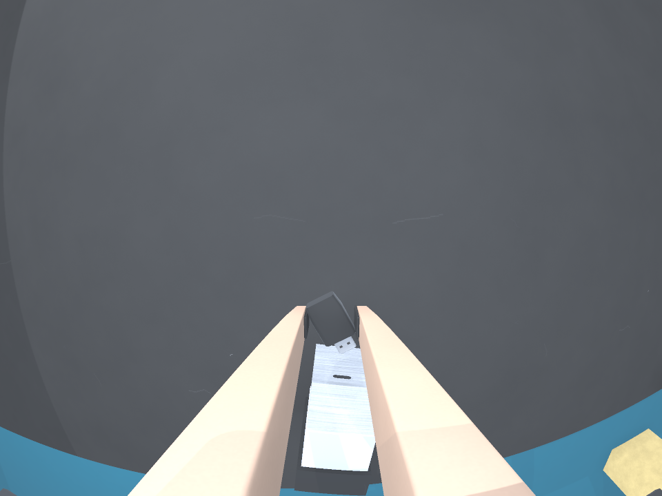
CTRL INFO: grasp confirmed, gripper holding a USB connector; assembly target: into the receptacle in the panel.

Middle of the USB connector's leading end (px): (348, 349)
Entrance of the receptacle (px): (342, 377)
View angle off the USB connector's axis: 65.8°
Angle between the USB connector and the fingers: 89.6°
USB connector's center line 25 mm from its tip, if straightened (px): (356, 296)
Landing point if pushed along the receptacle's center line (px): (342, 383)
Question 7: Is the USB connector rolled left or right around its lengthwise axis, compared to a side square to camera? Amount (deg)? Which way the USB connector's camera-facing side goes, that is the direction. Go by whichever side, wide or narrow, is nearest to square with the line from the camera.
Left, 10.0°
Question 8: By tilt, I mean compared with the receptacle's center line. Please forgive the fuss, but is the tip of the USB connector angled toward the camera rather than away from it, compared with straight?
No
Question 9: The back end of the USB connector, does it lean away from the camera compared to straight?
No
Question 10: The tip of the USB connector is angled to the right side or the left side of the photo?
It is angled to the right side.
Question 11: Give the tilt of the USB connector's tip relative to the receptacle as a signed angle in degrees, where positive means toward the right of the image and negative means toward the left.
+34.5°
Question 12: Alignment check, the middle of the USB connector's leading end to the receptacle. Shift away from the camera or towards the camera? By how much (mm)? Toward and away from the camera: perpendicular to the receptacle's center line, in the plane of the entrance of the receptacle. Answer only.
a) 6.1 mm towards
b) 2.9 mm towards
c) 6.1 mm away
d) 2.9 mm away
c
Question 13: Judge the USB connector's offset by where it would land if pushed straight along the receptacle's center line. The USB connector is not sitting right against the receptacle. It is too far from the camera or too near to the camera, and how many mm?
Too near to the camera, by 6.1 mm.
